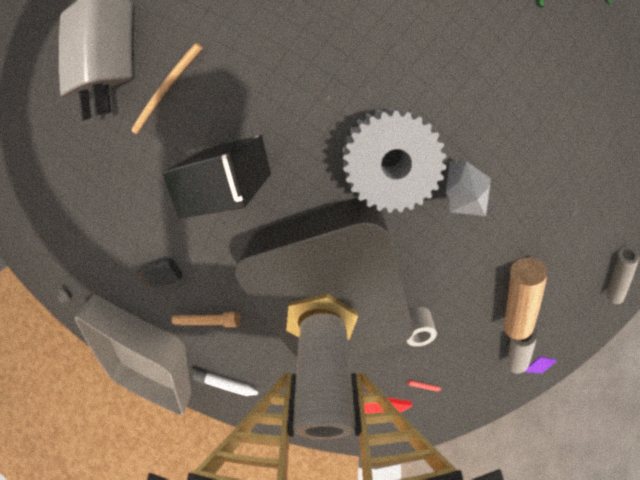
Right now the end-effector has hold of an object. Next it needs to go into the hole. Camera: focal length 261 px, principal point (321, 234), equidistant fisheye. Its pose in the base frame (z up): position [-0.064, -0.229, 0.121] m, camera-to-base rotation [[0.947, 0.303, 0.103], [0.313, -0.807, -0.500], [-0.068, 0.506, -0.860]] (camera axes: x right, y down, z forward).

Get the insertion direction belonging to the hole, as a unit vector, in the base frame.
[0.00, 0.00, -1.00]
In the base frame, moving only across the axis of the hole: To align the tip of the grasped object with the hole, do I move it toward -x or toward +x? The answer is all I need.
-x
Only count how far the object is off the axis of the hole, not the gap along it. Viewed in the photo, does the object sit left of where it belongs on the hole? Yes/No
No
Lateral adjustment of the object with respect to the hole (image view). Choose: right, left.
Left
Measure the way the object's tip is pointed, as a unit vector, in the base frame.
[-0.06, -0.04, -1.00]
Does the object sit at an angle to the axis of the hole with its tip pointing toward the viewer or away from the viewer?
away
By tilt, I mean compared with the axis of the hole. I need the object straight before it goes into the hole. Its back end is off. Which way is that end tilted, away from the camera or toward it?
Toward the camera.
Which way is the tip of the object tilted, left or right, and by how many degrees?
Left, 4 degrees
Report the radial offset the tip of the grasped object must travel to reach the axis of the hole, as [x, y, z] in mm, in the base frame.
[-1.5, -0.5, 0.0]
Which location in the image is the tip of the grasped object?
(323, 329)
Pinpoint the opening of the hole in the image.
(320, 324)
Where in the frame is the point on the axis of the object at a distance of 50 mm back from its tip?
(324, 418)
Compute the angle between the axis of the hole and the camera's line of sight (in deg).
50°
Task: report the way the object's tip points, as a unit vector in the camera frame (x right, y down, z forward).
[0.00, -0.49, 0.87]
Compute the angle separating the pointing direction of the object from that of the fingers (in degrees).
0°
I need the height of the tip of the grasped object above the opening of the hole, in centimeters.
0.32 cm
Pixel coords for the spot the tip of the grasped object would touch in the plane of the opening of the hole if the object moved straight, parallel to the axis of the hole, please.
(323, 324)
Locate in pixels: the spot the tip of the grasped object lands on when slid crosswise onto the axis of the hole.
(320, 329)
